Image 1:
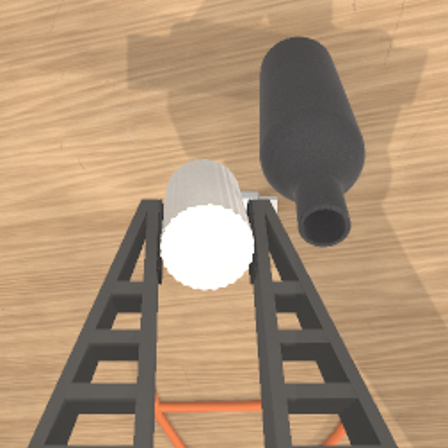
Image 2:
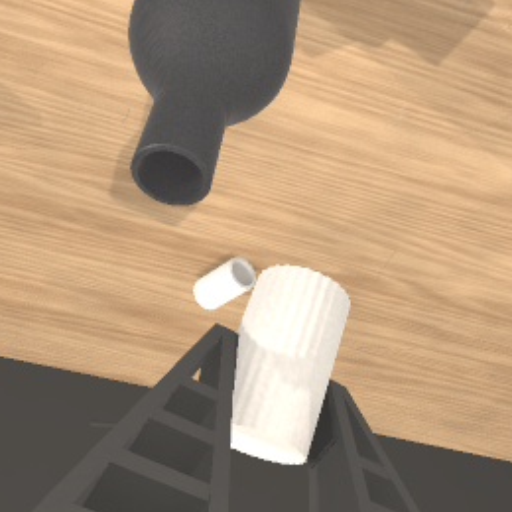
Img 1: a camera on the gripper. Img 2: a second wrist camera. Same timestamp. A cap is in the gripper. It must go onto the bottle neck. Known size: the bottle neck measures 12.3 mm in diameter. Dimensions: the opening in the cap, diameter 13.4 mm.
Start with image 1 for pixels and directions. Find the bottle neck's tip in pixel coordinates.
(324, 226)
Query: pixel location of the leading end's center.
(202, 194)
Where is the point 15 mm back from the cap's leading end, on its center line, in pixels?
(204, 220)
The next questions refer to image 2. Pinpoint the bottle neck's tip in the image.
(170, 177)
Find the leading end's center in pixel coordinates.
(303, 293)
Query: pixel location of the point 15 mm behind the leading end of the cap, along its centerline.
(278, 369)
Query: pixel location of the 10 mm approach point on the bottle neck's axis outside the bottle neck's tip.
(155, 226)
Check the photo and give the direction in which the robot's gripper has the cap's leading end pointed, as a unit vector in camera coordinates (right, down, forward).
[0.30, -0.83, 0.46]
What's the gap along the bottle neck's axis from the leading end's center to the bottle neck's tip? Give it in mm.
3.4 mm
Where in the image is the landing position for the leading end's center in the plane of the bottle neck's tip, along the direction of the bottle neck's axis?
(304, 277)
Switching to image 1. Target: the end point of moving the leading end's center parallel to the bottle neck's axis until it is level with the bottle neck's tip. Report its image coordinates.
(204, 186)
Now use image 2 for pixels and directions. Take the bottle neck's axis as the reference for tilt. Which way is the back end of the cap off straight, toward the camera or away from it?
Away from the camera, by 9.1°.
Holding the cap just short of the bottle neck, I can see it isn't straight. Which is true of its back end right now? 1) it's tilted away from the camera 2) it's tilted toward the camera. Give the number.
1
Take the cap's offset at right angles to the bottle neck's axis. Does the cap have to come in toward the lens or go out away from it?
in
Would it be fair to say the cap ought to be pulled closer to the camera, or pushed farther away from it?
pulled
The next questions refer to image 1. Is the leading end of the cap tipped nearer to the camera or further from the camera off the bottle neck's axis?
Further
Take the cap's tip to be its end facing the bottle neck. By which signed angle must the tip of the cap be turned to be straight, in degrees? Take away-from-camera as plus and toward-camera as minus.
-11.3°
